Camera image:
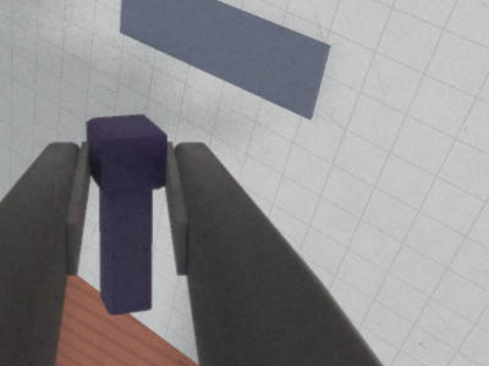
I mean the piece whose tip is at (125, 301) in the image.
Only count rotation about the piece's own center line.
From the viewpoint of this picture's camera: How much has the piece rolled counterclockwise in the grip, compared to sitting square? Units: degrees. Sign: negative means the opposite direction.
16
